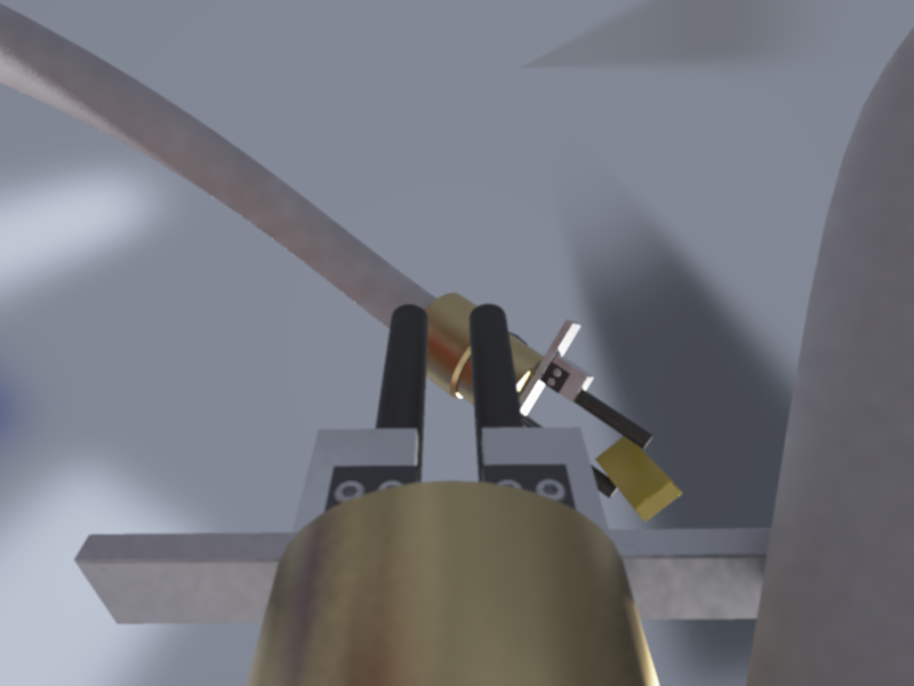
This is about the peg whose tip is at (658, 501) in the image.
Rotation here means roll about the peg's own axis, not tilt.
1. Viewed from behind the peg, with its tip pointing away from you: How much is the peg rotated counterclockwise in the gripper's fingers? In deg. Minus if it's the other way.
22

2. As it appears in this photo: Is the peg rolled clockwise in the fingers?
yes
